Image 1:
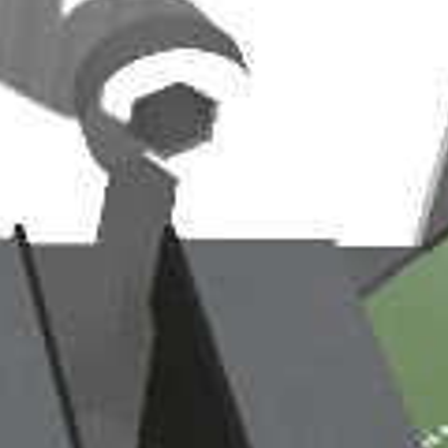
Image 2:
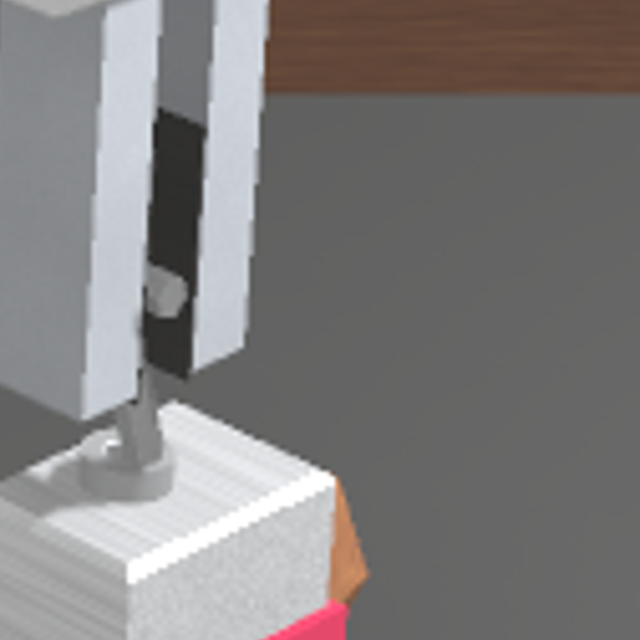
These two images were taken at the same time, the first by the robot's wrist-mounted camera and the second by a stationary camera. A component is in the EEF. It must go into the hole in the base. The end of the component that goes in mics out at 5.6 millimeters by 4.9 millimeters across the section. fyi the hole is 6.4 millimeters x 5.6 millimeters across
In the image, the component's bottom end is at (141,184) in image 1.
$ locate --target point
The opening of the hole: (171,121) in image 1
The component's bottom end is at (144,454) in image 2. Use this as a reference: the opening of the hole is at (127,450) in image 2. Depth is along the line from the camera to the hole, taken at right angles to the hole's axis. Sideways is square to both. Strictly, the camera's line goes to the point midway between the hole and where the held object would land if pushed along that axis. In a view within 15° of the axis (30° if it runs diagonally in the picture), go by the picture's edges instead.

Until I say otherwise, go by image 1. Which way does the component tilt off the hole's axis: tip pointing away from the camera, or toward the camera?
Away

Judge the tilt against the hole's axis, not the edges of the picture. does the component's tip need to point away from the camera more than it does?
no

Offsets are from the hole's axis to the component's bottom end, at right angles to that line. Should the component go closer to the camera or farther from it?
Closer

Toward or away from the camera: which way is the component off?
Away from the camera

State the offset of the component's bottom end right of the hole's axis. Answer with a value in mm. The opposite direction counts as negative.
-3.4

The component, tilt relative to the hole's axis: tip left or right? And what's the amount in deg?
Right, 16°

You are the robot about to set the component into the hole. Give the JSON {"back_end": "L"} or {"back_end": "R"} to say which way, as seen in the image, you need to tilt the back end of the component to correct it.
{"back_end": "R"}

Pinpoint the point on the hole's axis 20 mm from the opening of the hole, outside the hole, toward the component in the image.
(238,307)

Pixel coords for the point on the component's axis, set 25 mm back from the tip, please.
(100,416)

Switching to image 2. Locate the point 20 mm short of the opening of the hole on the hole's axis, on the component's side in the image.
(135,310)

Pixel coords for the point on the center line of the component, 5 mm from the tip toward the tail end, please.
(138,425)

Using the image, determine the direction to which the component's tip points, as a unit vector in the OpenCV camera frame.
[0.21, 0.83, 0.52]

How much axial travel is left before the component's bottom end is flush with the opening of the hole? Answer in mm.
1.8 mm

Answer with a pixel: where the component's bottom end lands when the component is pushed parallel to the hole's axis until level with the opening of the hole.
(143,467)

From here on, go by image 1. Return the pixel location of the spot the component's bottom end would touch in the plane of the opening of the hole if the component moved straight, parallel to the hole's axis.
(136,169)

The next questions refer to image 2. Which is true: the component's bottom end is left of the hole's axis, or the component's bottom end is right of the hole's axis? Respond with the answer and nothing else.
Right
